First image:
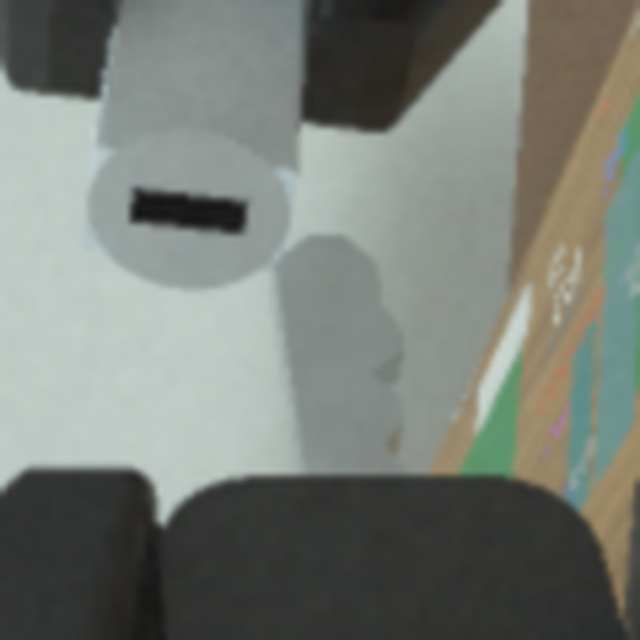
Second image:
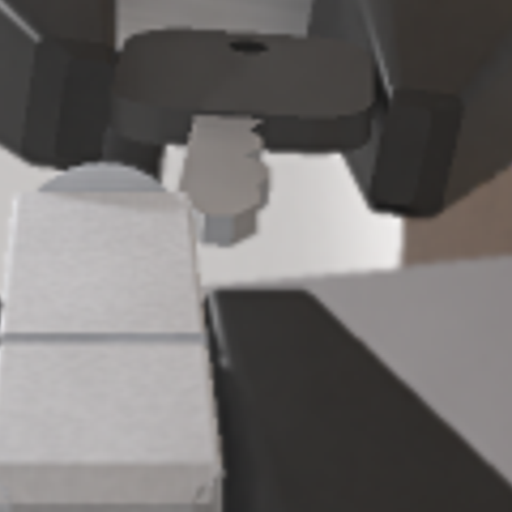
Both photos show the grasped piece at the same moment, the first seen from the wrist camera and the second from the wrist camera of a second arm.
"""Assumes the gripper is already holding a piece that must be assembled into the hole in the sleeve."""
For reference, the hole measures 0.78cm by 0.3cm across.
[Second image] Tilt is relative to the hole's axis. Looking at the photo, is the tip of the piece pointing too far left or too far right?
It's pointing too far left.

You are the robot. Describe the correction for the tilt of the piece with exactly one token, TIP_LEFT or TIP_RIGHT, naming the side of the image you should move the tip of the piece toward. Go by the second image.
TIP_RIGHT

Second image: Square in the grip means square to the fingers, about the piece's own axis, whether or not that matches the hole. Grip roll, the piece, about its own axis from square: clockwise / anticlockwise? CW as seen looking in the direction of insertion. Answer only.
Clockwise

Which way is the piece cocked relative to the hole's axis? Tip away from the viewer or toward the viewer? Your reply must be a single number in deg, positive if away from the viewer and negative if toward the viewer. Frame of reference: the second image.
-0.8

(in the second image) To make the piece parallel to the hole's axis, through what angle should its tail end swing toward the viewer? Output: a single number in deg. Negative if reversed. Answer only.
0.8

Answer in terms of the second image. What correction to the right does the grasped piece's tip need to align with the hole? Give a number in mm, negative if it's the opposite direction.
-9.1

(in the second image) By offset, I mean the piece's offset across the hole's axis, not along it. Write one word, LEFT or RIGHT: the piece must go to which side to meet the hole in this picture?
LEFT
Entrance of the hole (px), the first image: [188, 211]
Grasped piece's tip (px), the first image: [324, 249]
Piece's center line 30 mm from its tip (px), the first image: [382, 582]
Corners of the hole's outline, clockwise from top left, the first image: [132, 186], [249, 200], [244, 235], [128, 222]
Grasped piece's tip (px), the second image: [217, 230]
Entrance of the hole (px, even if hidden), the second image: [102, 244]
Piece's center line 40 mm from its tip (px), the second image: [245, 73]
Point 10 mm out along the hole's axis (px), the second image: [102, 195]
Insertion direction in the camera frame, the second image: [0.00, 0.32, -0.95]
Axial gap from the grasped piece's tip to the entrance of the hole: 2.4 mm
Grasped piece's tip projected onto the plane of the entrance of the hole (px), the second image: [219, 242]
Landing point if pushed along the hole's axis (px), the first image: [324, 227]

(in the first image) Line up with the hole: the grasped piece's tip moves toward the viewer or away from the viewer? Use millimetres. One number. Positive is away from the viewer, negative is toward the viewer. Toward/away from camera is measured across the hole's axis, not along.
-0.5
